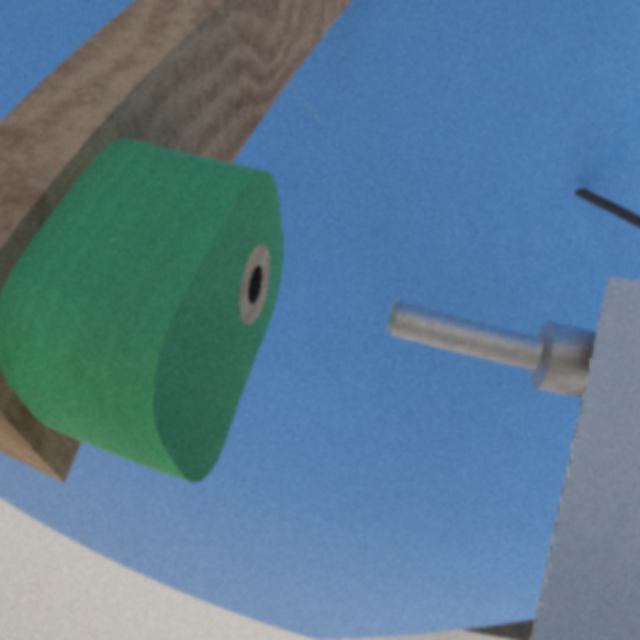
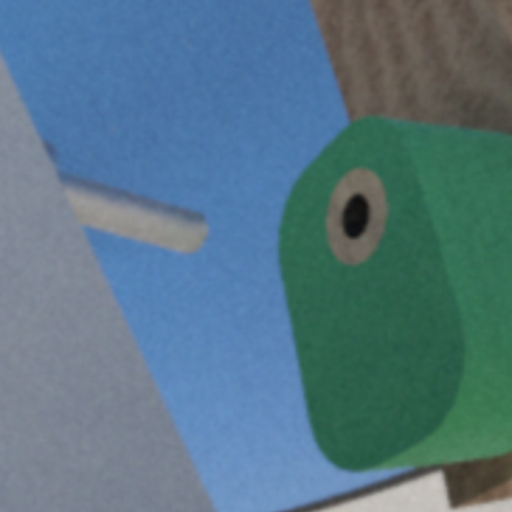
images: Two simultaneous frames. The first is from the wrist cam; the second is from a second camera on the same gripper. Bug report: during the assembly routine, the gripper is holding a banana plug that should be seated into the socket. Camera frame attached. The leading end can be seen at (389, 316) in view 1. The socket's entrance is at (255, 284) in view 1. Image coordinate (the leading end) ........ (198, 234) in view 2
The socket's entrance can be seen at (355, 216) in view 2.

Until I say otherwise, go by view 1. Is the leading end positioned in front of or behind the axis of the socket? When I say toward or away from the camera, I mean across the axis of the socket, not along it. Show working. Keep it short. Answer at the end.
View 1: leading end at (389, 316), socket at (255, 284)
View 2: leading end at (198, 234), socket at (355, 216)
Let g be the gap along the axis, d the offset away from view 1's camera, and s the offset downward in view 1
s ≈ 0.1 mm
In view 1 it looks 15.3 mm out along the axis: 0.94 g + 0.33 d = 15.3
In view 2 it looks 3.1 mm across the axis (down is positive): -0.94 d + 0.33 s = 3.1
Solving: g = 17.4 mm, d = -3.3 mm
Final answer: In front
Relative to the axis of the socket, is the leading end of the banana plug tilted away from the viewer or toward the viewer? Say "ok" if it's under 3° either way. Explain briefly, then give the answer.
If it were straight, the banana plug would be seen about 83° from end-on
It's seen about 93° from end-on
Its back end leans 93 - 83 = 10° away from the viewer, so its leading end points toward the viewer
Final answer: Toward
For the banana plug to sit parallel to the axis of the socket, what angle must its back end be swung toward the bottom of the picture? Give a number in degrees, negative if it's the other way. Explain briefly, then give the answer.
Leading end at (389, 316)
20 mm back along its center line: (557, 358)
If it were straight, that would be at (566, 348)
The difference has a component of 11.2 px toward the bottom of the picture
At about 8.6 px/mm, that's 11.2 / 8.6 = 1.3 mm
Its back end leans asin(1.3 / 20) = 4° that way, so its leading end points toward the top of the picture
Final answer: -4
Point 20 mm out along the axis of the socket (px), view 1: (415, 321)
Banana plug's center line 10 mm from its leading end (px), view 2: (110, 209)
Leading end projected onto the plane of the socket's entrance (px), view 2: (345, 246)
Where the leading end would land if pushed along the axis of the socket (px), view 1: (246, 282)
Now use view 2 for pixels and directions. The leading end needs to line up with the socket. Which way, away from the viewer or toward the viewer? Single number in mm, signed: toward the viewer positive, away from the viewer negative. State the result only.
1.1
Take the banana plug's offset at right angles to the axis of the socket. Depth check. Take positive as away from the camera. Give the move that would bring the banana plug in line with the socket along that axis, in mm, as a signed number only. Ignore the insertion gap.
-1.1
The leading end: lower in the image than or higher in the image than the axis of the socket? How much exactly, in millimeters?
Lower, 3.1 mm
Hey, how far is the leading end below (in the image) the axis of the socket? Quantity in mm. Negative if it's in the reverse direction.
3.1
